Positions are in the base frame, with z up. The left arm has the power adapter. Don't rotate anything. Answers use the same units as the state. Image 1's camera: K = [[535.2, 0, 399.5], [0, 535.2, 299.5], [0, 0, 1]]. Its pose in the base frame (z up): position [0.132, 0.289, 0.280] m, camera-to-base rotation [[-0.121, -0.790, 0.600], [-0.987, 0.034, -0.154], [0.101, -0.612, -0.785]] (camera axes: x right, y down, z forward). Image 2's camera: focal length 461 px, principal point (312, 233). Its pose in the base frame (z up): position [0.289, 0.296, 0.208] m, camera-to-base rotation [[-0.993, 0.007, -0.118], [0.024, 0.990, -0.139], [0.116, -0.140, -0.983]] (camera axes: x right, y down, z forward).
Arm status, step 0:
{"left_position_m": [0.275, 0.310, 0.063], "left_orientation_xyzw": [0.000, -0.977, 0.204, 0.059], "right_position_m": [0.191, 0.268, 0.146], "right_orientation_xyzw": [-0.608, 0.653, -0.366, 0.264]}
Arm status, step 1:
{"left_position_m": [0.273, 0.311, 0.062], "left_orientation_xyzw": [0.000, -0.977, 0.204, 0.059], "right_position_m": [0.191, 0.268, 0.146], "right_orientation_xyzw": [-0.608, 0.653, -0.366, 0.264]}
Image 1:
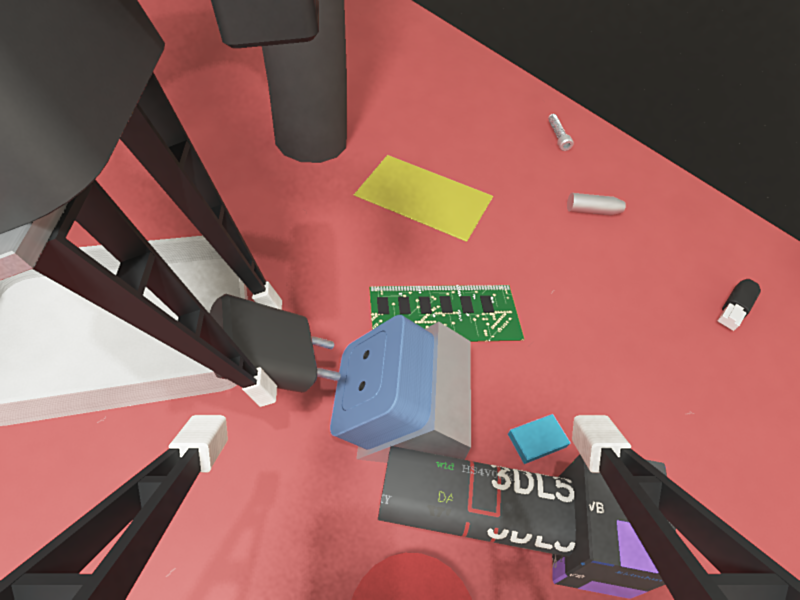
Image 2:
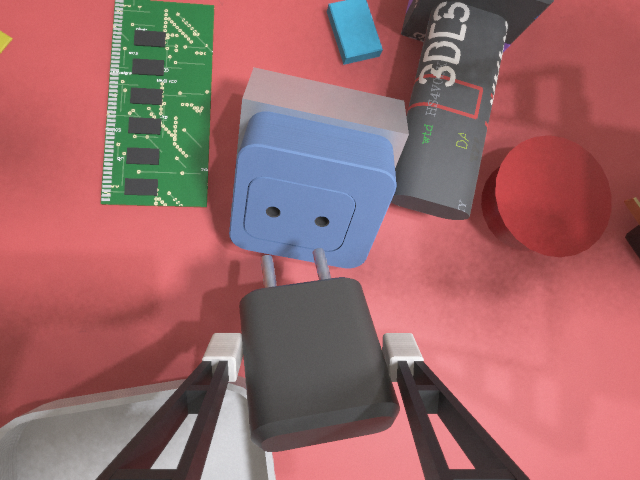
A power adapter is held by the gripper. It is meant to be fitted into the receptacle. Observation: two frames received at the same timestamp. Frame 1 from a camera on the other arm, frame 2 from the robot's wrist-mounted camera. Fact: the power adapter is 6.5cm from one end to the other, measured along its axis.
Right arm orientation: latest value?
[-0.608, 0.653, -0.366, 0.264]
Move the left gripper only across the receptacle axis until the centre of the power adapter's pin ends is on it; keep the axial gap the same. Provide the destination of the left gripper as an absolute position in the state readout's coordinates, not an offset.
[0.273, 0.309, 0.065]
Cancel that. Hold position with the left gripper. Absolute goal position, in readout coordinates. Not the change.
[0.273, 0.311, 0.062]
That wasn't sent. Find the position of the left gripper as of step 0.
[0.275, 0.310, 0.063]
